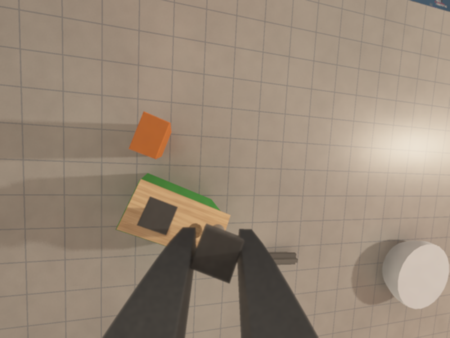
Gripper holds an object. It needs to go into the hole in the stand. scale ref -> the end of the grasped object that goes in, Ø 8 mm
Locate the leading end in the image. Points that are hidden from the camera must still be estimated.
[217, 231]
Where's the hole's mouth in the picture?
[195, 230]
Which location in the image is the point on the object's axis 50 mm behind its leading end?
[217, 250]
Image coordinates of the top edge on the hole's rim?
[195, 223]
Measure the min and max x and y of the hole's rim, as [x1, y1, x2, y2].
[187, 223, 202, 238]
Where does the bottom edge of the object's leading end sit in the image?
[217, 237]
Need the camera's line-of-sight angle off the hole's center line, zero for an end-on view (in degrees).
13°
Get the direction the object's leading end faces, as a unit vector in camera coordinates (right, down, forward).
[-0.04, 0.15, 0.99]
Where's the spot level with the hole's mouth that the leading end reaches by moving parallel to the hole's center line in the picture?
[208, 229]
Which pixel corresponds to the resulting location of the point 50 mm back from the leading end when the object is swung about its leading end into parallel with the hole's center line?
[264, 241]
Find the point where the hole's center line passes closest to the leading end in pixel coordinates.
[202, 232]
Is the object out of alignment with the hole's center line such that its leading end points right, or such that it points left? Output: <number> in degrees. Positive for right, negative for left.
+18
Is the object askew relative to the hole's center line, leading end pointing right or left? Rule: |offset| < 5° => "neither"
Right
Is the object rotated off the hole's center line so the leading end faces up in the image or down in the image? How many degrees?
Up, 3°
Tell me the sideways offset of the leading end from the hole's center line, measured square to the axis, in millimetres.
8.7 mm
